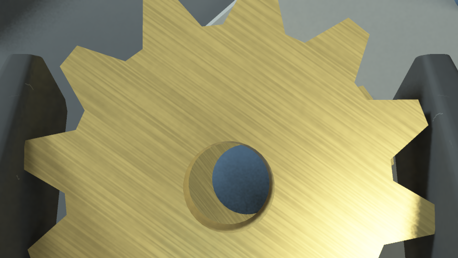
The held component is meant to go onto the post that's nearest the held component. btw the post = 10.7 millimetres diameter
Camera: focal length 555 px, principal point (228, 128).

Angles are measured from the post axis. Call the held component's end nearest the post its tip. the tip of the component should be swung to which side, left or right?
right

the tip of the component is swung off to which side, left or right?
left

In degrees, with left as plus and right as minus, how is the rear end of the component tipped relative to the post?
-9°

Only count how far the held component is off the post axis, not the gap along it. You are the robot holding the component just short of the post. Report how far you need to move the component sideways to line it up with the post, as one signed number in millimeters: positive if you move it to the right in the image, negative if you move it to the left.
+1.3 mm

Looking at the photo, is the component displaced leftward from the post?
Yes

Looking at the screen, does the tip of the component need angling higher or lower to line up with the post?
Higher

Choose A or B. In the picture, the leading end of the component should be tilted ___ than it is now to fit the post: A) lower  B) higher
B

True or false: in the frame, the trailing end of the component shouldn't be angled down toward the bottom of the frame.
False
